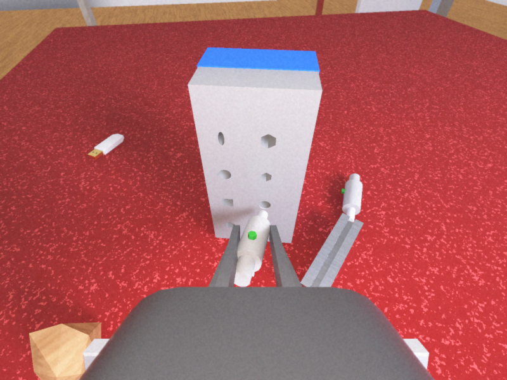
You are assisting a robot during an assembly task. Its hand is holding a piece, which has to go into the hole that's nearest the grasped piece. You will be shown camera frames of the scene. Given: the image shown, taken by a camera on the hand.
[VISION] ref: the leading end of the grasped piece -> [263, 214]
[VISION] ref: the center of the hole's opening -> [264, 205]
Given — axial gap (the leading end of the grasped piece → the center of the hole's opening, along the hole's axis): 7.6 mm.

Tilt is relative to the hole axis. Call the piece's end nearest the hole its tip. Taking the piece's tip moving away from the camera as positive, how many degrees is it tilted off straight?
16°
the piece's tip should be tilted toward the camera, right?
yes
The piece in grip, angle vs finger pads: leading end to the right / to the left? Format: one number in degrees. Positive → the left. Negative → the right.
-13
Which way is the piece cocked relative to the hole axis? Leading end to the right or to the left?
Right
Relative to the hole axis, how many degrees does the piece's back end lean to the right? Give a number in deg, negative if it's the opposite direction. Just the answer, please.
-9
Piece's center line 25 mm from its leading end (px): [255, 235]
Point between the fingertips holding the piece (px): [254, 232]
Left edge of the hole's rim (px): [259, 204]
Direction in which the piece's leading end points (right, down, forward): [0.22, -0.49, 0.84]
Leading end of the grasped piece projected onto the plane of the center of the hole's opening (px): [263, 206]
